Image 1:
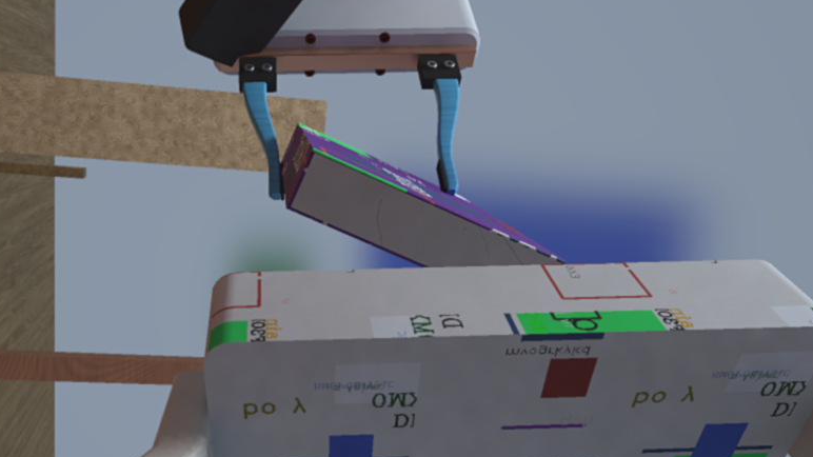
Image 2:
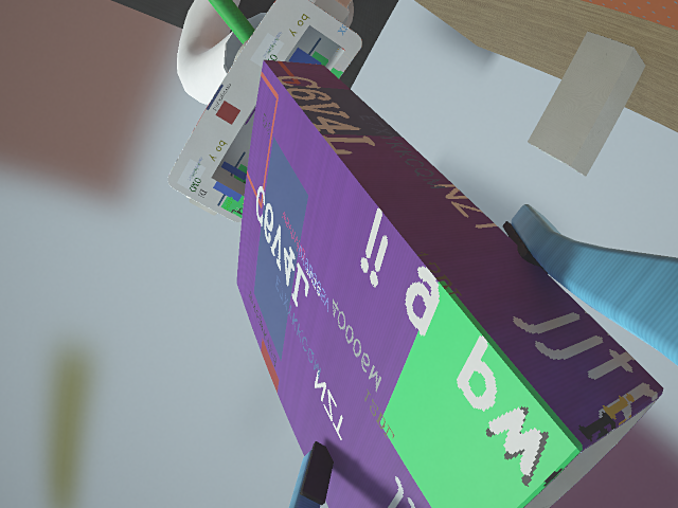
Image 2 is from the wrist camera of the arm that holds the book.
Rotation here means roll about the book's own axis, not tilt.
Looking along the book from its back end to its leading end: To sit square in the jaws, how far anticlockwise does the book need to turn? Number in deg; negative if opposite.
-25
